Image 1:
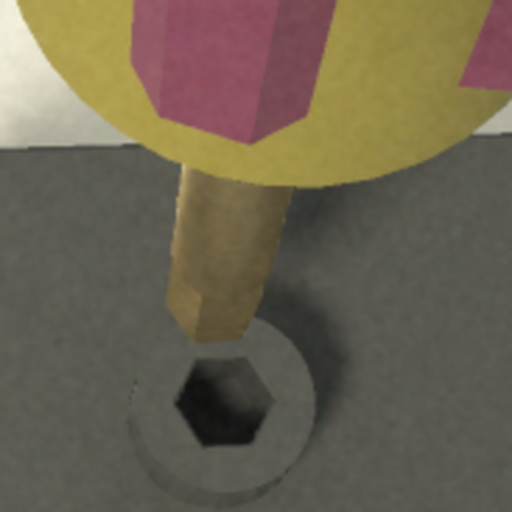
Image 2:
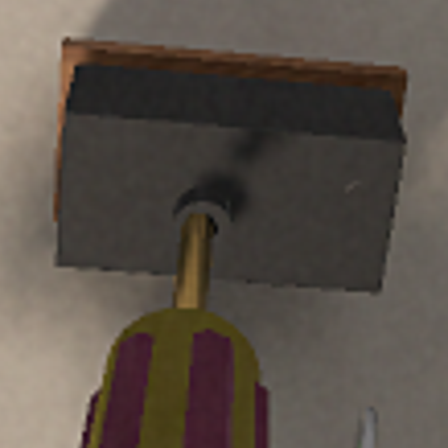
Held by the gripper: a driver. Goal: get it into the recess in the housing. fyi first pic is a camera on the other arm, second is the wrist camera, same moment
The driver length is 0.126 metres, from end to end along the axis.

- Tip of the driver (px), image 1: (213, 302)
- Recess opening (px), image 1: (225, 400)
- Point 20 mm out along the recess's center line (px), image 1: (263, 326)
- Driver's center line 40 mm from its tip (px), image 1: (266, 30)
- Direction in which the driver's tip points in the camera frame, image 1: [-0.02, 0.36, 0.93]
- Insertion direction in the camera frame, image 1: [-0.05, 0.32, 0.95]
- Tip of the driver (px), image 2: (197, 224)
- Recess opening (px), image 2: (202, 228)
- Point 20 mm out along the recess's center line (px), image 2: (201, 284)
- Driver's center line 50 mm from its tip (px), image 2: (183, 371)
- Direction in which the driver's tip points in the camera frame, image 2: [0.04, -0.41, 0.91]
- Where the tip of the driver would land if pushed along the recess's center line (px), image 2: (198, 206)
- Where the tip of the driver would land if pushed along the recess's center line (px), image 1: (202, 329)

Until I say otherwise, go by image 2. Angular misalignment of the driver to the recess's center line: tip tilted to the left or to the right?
Right

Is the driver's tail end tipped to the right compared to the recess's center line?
No

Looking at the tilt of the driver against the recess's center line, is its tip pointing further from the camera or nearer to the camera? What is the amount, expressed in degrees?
Further, 3.0°

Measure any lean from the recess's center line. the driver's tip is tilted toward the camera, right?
no

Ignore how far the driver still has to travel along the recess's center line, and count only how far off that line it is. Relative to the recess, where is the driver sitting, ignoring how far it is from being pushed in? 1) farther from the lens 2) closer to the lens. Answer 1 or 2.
2

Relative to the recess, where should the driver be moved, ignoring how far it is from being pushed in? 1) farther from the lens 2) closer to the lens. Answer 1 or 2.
1

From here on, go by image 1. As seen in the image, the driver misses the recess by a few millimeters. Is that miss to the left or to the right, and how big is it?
To the left, 1 mm

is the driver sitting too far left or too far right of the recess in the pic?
too far left
